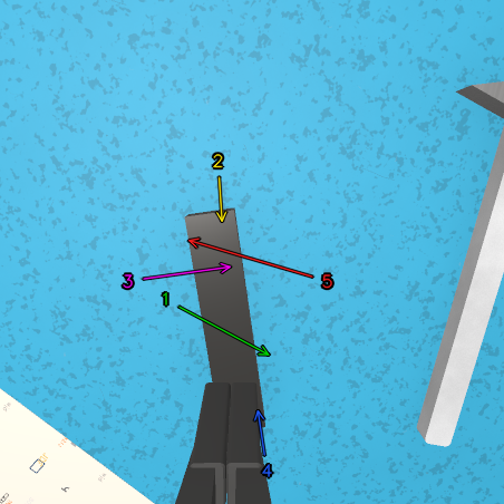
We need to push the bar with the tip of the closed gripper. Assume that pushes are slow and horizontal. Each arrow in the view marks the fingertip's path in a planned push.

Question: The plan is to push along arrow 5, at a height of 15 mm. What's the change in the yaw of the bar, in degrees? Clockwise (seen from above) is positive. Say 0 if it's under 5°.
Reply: -25
